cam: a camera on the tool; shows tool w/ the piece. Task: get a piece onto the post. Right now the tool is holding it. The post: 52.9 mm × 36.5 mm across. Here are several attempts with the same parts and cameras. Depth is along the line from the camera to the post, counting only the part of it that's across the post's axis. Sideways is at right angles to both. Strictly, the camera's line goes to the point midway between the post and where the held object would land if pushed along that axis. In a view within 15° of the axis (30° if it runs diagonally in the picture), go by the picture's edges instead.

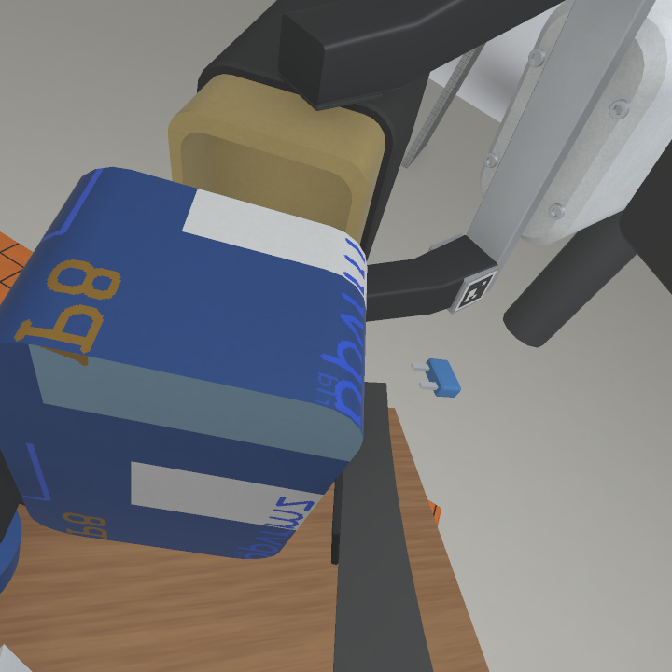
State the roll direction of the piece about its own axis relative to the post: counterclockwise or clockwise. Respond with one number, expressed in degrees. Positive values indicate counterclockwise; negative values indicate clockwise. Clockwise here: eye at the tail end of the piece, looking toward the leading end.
-8
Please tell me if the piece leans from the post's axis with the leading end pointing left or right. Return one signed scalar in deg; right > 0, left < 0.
-11
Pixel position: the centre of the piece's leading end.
[209, 330]
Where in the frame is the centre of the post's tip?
[260, 253]
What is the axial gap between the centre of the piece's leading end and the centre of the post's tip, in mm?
24 mm

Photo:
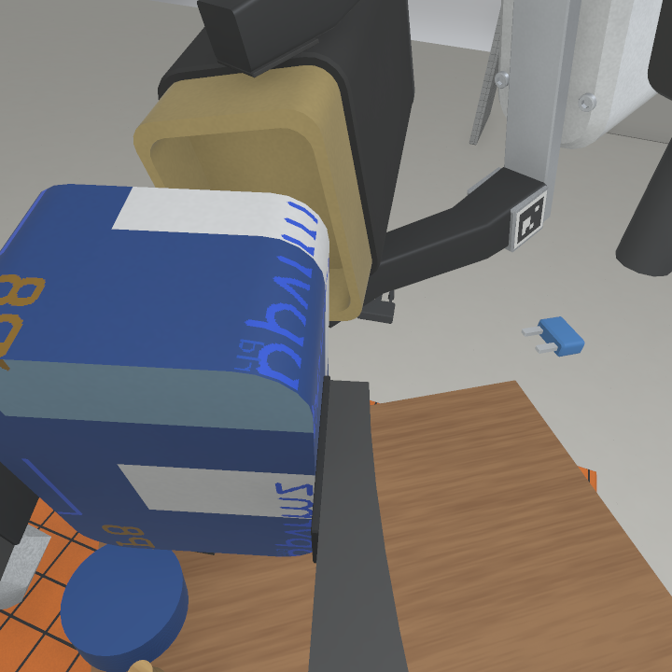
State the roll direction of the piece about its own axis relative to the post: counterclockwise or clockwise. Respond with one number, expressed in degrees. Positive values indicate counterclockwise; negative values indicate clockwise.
-12
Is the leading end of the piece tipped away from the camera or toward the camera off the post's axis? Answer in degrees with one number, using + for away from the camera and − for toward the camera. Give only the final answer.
4
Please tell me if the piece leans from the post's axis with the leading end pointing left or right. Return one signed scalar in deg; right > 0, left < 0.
-7
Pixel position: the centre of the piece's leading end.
[209, 330]
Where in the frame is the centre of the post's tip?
[260, 236]
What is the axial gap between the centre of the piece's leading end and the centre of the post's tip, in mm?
28 mm

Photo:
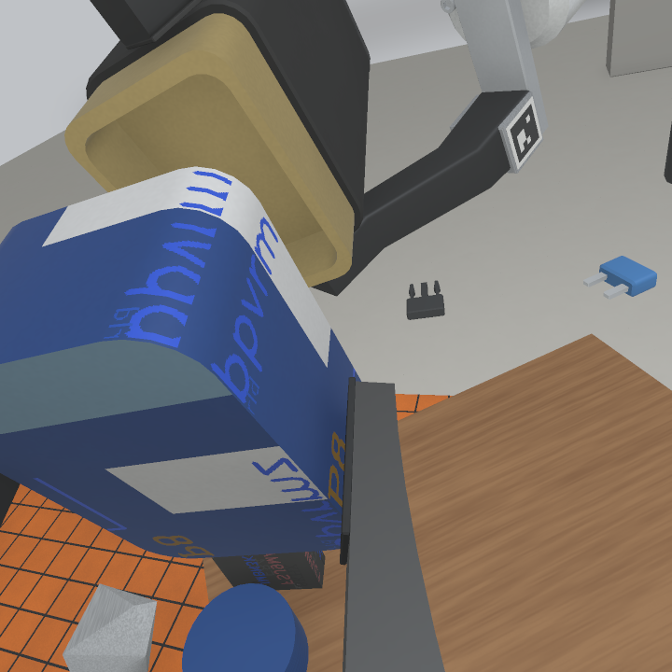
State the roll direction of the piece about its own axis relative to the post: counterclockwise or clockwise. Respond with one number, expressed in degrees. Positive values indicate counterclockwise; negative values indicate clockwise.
-7
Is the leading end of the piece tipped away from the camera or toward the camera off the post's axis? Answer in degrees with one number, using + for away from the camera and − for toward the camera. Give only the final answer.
0
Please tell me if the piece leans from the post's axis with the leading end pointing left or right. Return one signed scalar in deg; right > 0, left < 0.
0
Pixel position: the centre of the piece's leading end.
[209, 330]
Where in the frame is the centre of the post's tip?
[221, 209]
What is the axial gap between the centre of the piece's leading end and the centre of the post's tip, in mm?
29 mm

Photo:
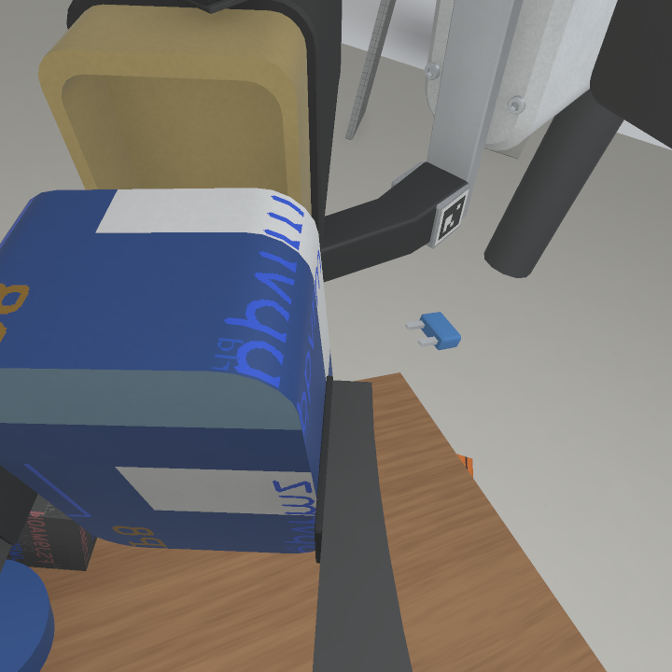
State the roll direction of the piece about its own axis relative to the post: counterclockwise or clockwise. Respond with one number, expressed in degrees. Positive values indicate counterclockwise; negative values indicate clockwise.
4
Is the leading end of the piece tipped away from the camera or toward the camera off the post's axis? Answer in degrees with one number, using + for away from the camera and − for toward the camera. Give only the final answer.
0
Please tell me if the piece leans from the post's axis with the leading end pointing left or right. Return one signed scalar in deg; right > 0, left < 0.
0
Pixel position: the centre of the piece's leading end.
[209, 329]
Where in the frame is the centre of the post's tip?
[197, 213]
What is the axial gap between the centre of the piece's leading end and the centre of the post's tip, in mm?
17 mm

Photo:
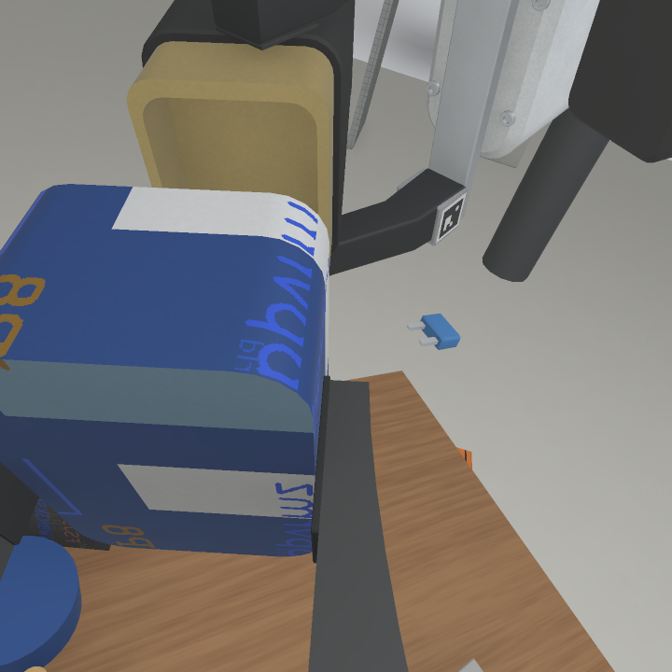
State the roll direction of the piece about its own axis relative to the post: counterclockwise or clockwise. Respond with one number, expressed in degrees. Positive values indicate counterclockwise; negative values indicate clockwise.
0
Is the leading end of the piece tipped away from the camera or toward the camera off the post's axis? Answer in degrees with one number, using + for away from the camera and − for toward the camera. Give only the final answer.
0
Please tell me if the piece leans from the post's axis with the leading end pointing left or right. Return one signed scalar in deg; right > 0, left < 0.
0
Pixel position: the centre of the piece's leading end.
[209, 330]
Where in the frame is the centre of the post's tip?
[242, 208]
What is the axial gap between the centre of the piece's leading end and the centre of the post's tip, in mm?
34 mm

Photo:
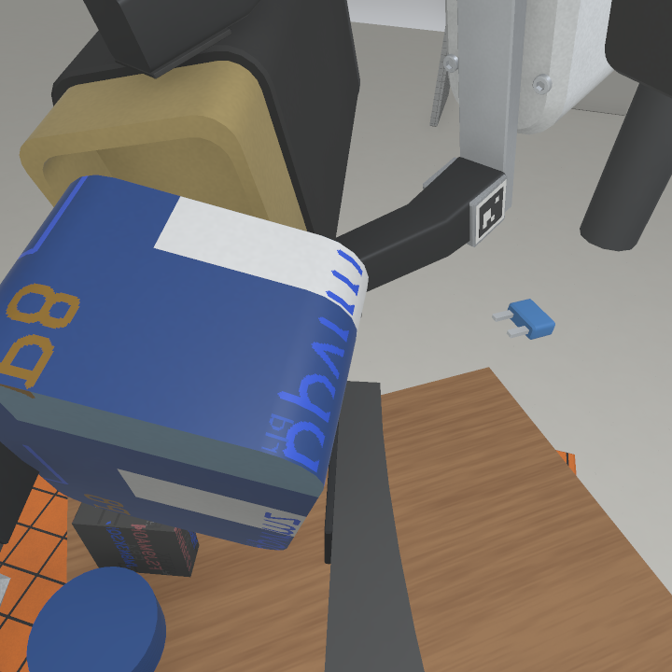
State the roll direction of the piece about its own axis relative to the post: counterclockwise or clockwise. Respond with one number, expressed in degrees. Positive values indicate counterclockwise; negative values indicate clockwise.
-23
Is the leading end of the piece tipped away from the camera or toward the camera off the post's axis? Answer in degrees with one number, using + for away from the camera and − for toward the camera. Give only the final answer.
-6
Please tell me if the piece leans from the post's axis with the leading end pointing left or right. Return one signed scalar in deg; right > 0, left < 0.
3
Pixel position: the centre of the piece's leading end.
[222, 326]
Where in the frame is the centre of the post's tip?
[187, 259]
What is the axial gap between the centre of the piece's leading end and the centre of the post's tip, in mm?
13 mm
